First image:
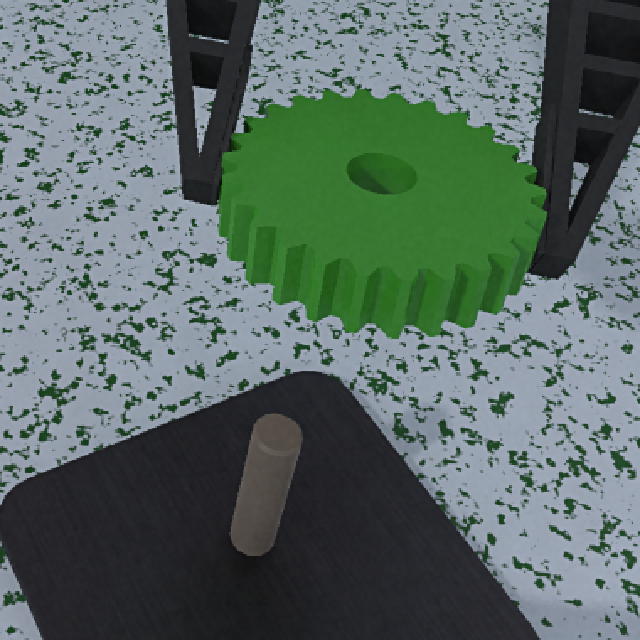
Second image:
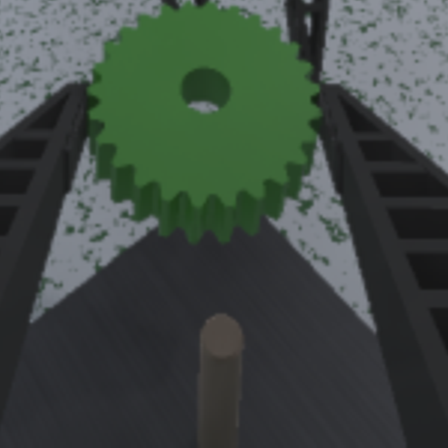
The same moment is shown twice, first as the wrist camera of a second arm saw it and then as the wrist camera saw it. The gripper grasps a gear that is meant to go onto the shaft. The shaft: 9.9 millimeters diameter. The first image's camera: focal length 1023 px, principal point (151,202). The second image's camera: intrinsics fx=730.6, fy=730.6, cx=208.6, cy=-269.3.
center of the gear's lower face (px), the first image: (370,228)
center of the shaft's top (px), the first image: (278,432)
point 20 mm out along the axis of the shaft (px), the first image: (294,369)
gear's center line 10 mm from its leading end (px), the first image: (381,175)
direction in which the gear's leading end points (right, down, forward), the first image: [-0.03, 0.79, 0.61]
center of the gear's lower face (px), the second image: (201,124)
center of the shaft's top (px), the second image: (221,336)
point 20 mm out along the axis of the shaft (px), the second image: (224,277)
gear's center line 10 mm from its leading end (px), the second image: (205,90)
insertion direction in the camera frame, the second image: [-0.02, 0.94, 0.35]
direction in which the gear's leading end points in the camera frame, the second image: [-0.07, 0.90, 0.43]
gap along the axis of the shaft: 61 mm
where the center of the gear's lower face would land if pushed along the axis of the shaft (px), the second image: (197,319)
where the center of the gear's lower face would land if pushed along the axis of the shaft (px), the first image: (304,454)
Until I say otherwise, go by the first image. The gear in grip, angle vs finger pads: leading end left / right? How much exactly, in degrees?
3.8° right
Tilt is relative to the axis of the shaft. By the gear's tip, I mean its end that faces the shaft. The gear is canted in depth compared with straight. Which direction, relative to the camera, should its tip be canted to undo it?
Away from the camera
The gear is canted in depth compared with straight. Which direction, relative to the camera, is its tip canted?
Toward the camera
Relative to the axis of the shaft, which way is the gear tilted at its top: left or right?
left
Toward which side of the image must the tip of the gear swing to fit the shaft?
Left
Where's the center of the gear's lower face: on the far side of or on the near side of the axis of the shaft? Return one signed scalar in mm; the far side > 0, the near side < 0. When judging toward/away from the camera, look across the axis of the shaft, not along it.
-3
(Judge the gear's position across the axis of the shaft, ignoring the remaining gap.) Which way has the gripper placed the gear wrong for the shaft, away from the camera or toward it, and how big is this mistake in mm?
Toward the camera, 3 mm.
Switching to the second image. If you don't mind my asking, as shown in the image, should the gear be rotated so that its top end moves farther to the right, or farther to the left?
Its top end should move 3.3° farther to the left.
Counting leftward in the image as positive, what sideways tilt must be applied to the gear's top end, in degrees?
3.3°
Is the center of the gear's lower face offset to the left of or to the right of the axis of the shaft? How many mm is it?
6 mm left
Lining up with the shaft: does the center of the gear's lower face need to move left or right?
right
